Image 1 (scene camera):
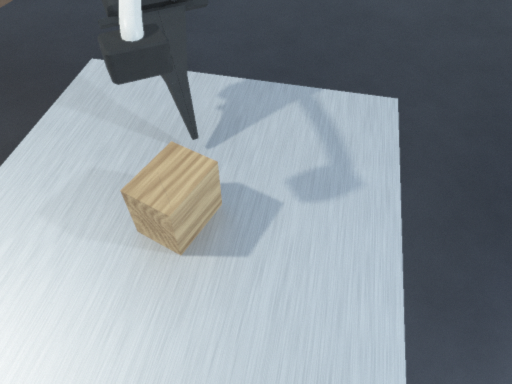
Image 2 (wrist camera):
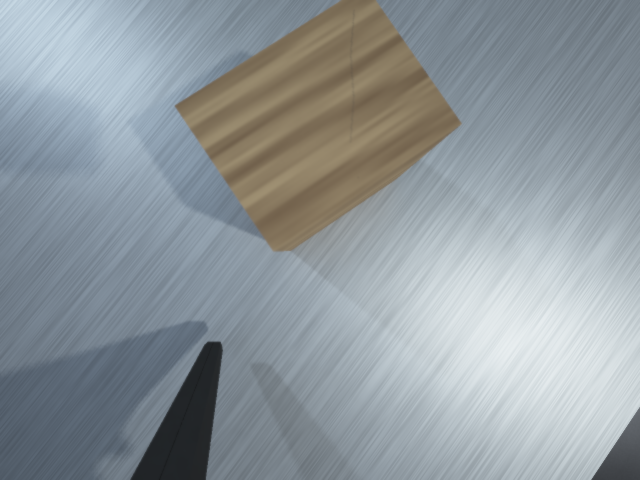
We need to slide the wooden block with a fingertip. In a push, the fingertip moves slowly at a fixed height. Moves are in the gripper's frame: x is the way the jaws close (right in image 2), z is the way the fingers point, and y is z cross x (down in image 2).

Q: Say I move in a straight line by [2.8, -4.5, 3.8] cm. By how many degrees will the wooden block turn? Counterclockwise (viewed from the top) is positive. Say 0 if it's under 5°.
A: 0

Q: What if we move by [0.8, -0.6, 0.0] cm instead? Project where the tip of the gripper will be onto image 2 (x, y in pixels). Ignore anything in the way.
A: [231, 335]

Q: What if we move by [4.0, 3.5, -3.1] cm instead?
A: [310, 460]

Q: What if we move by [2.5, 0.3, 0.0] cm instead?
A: [274, 346]

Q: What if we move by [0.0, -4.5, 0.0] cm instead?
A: [182, 265]
